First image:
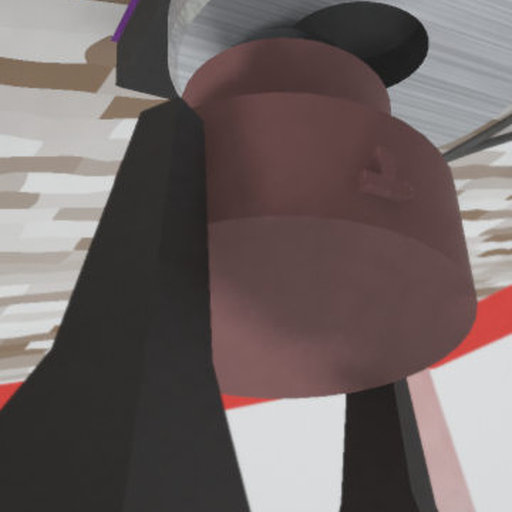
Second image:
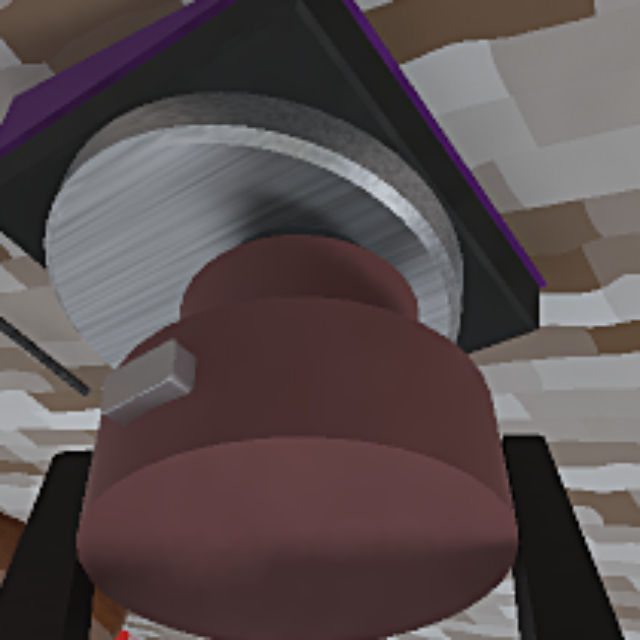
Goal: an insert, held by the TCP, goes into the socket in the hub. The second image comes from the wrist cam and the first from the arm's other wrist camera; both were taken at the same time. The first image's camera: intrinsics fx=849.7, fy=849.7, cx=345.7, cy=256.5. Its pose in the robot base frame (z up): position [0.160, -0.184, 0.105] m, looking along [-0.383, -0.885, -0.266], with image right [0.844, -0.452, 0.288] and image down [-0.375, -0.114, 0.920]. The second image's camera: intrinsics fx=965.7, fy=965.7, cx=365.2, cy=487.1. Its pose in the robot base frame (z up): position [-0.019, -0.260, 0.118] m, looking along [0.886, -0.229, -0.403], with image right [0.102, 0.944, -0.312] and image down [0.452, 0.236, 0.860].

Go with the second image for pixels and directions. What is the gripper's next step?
Tilt the insert's tail end 8.8° left, pivoting on its tip. Move the insert 13 mm farther from the camera. Then guide it straight in.
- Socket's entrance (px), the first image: (354, 52)
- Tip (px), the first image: (286, 81)
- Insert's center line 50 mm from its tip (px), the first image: (286, 323)
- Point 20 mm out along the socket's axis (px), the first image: (364, 146)
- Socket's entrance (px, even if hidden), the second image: (290, 321)
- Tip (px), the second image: (300, 285)
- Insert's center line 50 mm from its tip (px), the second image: (301, 560)
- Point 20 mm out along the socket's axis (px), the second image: (271, 411)
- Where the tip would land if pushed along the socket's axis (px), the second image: (303, 269)
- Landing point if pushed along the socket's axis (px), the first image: (285, 65)

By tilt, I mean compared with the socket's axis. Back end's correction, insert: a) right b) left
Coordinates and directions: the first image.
a

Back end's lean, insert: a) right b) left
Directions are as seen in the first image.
b

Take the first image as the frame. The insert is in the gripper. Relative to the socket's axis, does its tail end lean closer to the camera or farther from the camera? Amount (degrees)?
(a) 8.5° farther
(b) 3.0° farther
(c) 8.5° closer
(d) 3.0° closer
c

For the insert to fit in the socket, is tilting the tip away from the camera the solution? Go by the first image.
No

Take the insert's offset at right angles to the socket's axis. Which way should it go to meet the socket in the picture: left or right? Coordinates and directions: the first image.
Right
